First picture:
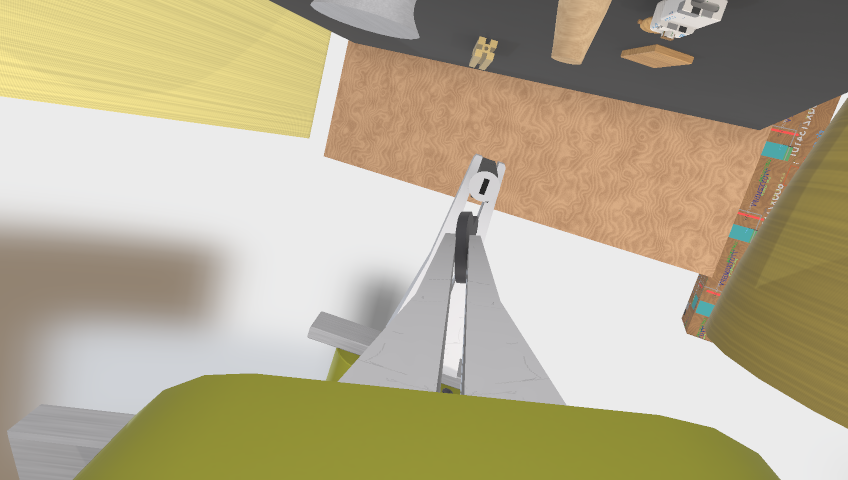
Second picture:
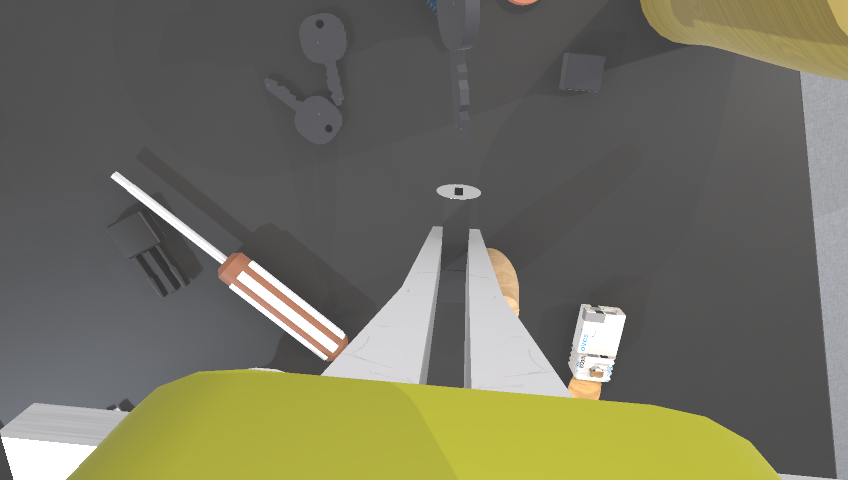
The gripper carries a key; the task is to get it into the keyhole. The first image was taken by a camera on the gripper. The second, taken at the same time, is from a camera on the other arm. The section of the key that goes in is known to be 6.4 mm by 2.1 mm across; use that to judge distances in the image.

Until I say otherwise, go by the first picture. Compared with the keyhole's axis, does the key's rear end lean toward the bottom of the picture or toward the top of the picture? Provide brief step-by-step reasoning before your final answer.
Tip at [475, 222]
30 mm back along its center line: [465, 246]
If it were straight, that would be at [475, 250]
The difference has a component of 3.8 px toward the top of the picture
At about 2.97 px/mm, that's 3.8 / 2.97 = 1.3 mm
Its rear end leans asin(1.3 / 30) = 2° that way, so its tip points toward the bottom of the picture
Answer: Up

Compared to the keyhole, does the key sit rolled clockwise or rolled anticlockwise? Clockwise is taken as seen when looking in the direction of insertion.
Anticlockwise

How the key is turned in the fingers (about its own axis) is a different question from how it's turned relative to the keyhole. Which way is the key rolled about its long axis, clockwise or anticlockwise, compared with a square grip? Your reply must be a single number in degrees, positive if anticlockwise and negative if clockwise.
4

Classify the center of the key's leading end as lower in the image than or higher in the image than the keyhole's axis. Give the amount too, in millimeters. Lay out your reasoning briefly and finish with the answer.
Tip at [475, 222], keyhole at [484, 186]
Gap along the axis ≈ 17.2 mm
Pushed straight in, it lands at [475, 209]
Its miss has a component of 23.5 px toward the bottom of the picture
Scale that way ≈ 2.43 px/mm
Offset = 23.5 / 2.43 = 9.7 mm
Answer: 9.7 mm lower

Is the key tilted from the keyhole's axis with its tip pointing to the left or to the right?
Right
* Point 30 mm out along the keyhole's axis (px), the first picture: [485, 206]
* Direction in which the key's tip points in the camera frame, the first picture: [0.20, -0.28, 0.94]
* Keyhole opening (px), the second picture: [458, 191]
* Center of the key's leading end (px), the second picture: [462, 138]
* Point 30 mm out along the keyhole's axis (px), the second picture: [466, 78]
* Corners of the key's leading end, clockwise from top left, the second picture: [457, 138], [465, 136], [468, 138], [459, 139]
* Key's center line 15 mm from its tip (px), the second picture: [459, 74]
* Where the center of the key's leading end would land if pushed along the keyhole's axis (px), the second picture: [458, 204]
